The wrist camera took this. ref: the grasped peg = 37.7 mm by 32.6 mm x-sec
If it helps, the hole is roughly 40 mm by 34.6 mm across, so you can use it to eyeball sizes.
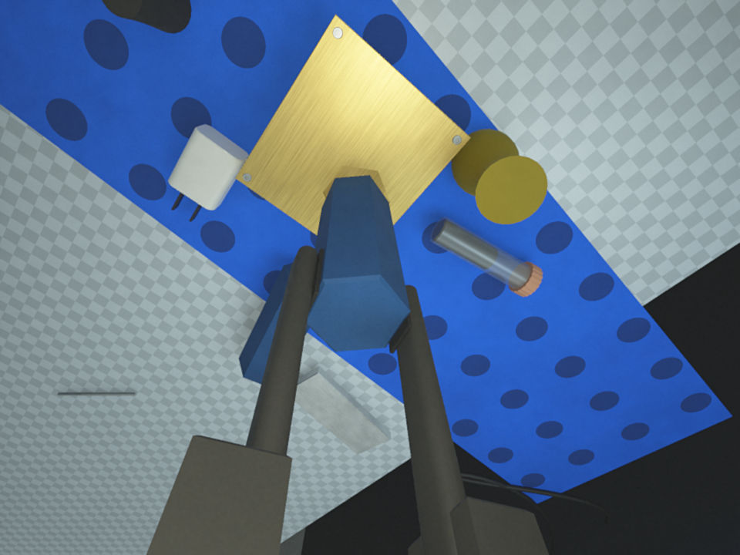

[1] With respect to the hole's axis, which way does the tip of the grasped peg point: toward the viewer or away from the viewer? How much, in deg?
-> Toward, 3°

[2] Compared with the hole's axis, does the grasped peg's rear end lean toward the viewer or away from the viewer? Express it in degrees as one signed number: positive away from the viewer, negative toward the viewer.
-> 3

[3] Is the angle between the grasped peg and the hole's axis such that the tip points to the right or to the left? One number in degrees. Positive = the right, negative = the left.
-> -5

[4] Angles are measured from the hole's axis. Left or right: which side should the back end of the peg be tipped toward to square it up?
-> Left

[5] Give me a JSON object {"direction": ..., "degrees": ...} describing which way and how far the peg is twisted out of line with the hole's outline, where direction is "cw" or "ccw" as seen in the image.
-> {"direction": "ccw", "degrees": 12}

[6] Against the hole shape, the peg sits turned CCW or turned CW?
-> CCW
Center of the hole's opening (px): [356, 197]
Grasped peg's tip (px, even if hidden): [355, 203]
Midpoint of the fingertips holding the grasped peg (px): [355, 278]
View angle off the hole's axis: 19°
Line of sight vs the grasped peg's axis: 23°
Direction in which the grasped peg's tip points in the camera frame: [-0.03, -0.55, 0.84]
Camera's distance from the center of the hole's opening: 22.8 cm
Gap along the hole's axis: 11.2 mm
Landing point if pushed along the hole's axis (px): [356, 197]
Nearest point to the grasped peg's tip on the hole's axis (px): [355, 203]
